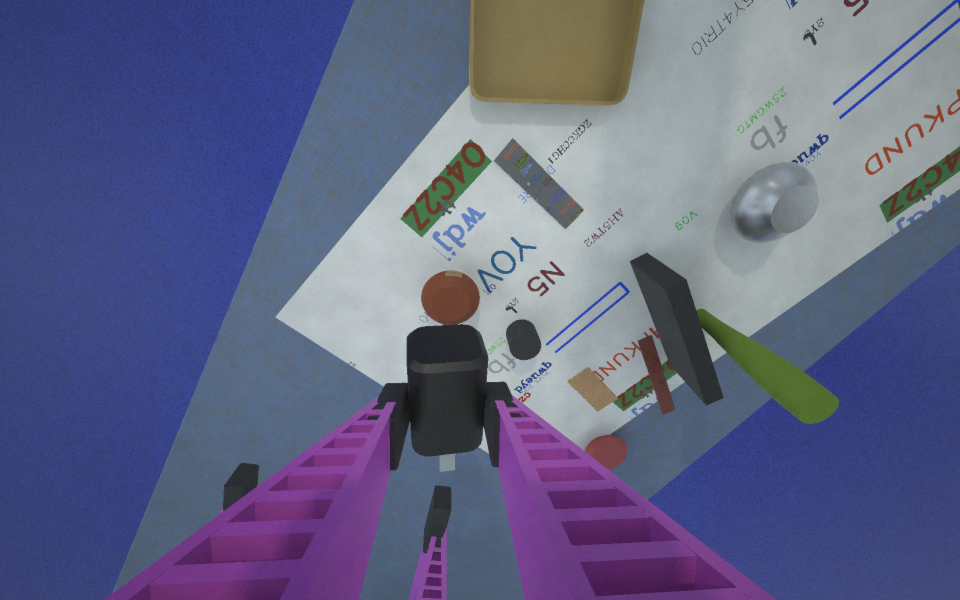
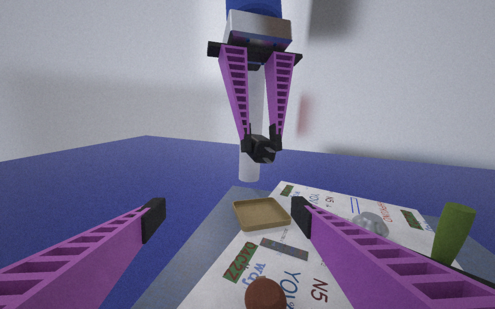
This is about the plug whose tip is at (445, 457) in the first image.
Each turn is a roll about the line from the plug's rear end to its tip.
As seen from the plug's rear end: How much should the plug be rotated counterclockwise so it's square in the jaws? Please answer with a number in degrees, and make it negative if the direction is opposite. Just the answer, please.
-6.3
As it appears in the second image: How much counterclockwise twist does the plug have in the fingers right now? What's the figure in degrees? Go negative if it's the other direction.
-6.3
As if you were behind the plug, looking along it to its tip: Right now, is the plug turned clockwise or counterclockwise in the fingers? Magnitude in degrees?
Counterclockwise, 6.3°
